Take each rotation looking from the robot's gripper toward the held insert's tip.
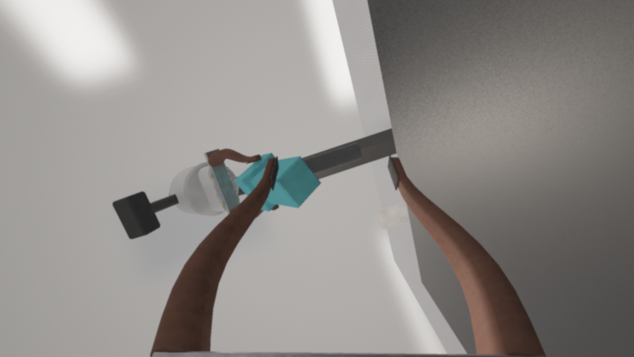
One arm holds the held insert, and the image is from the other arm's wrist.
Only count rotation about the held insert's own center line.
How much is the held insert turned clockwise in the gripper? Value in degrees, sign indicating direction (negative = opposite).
21
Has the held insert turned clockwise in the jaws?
Yes
